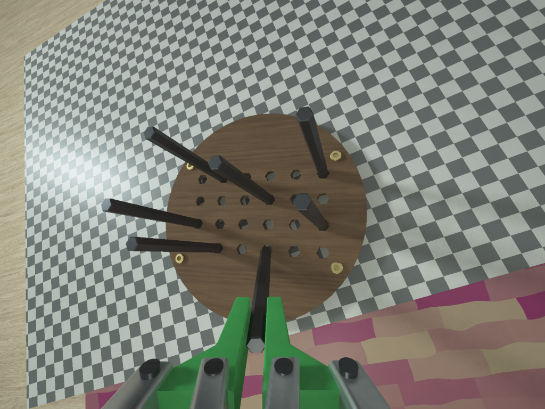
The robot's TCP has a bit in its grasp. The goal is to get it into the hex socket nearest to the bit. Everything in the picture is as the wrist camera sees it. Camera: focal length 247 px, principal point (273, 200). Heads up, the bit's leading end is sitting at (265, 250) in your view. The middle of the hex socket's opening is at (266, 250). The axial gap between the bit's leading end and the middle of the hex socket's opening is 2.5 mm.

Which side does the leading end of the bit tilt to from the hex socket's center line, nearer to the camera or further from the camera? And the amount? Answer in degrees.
17 degrees further
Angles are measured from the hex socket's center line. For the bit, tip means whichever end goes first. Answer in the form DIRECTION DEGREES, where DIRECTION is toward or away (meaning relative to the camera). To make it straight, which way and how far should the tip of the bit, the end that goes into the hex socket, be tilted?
toward 17
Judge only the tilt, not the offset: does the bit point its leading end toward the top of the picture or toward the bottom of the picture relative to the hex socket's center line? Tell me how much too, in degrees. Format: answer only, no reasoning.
22 degrees up
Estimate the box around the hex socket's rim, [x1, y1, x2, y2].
[261, 245, 272, 255]
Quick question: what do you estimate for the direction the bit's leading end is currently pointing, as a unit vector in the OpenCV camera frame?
[0.01, -0.17, 0.98]
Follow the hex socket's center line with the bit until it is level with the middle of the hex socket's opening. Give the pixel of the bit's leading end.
(266, 250)
